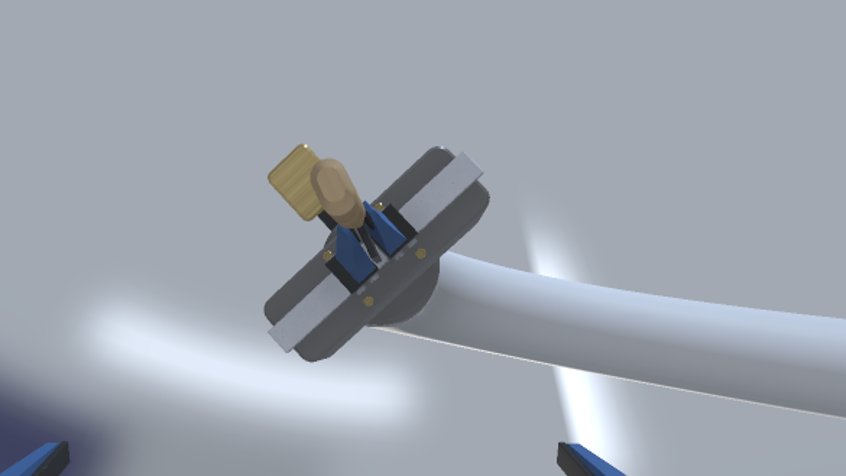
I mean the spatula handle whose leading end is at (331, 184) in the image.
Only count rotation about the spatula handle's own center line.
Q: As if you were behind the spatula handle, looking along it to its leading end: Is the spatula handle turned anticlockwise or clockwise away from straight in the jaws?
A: anticlockwise

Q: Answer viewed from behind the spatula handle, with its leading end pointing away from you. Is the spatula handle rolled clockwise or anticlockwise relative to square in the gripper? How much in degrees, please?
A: 17.3° anticlockwise

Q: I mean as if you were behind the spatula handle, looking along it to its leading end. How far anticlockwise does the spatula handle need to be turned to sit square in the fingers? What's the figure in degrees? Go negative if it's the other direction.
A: -17.3
